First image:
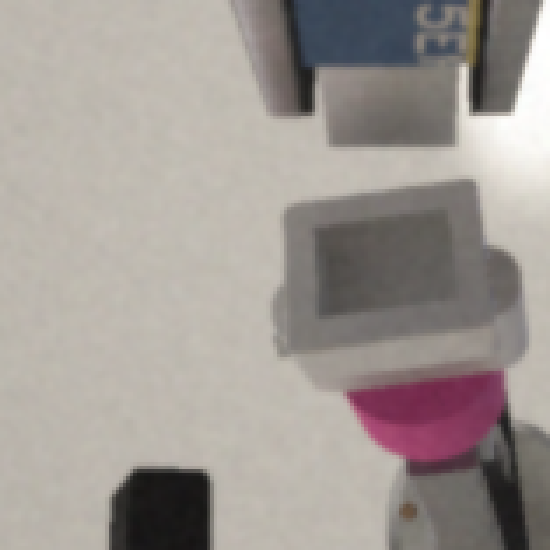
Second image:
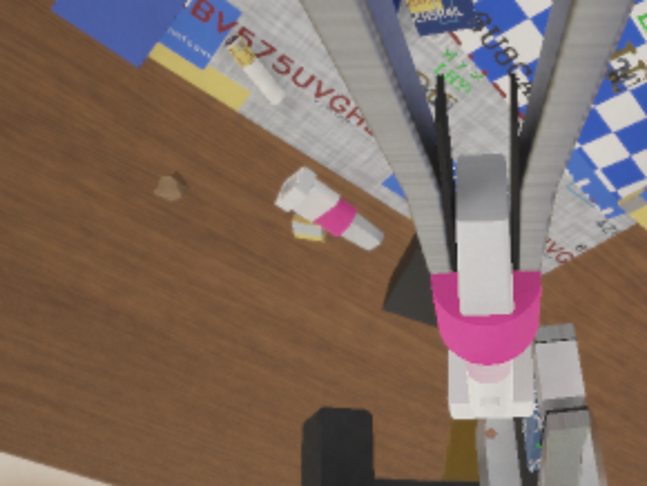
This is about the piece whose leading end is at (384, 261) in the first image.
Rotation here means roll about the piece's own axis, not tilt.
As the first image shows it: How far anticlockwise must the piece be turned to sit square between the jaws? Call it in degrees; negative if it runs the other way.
0.0
